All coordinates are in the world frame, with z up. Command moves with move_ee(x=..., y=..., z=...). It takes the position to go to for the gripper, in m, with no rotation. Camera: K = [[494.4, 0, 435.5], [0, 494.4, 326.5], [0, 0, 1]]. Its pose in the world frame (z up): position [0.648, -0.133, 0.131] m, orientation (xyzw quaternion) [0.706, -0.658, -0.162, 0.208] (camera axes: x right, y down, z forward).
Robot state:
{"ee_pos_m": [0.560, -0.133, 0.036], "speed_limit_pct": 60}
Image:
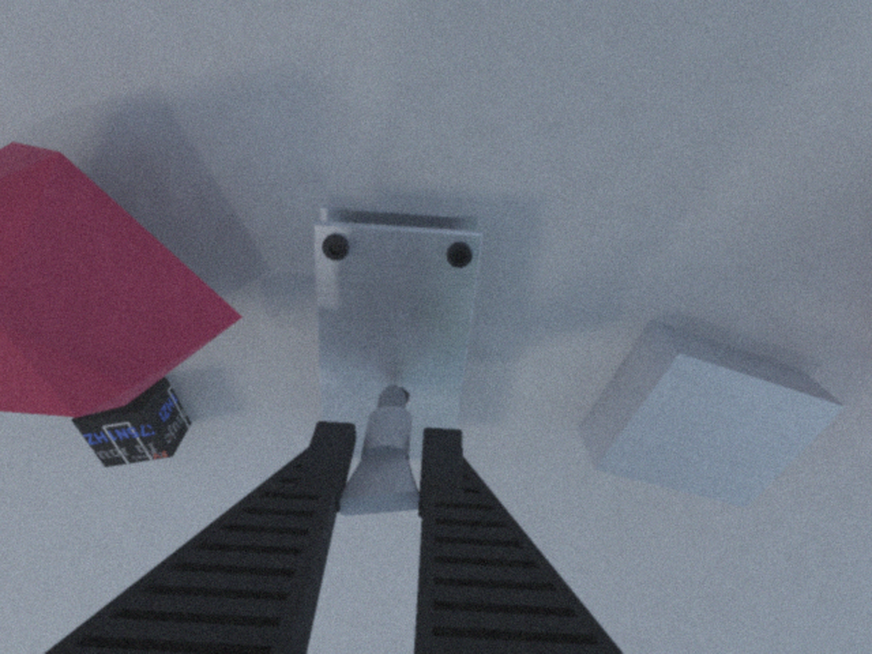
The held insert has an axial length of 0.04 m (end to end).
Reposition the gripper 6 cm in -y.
move_ee(x=0.560, y=-0.193, z=0.036)
